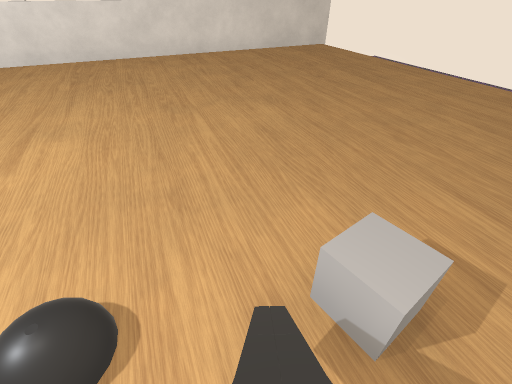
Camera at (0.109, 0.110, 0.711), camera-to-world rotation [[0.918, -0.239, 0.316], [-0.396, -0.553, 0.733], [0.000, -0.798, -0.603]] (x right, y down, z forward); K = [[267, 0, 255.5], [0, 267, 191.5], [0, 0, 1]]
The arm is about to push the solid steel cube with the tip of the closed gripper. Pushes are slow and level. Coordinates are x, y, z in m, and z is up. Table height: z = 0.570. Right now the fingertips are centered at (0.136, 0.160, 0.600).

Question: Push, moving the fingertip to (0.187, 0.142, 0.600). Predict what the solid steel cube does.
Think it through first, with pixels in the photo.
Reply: The push goes from (269, 322) to (393, 313).
In the photo, it goes mostly right.
The center of mass is at (373, 280). Projected to the push's height, it's at (378, 270).
The push's line passes below the center of mass.
Pushing right, below the center of mass, turns it counterclockwise.
Answer: It slides, and turns counterclockwise by about 25° (seen from above).

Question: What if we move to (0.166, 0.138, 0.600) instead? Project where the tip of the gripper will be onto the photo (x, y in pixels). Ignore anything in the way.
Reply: (362, 344)

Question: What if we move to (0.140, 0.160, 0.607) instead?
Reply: (278, 310)

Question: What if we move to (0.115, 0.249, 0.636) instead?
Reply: (167, 158)
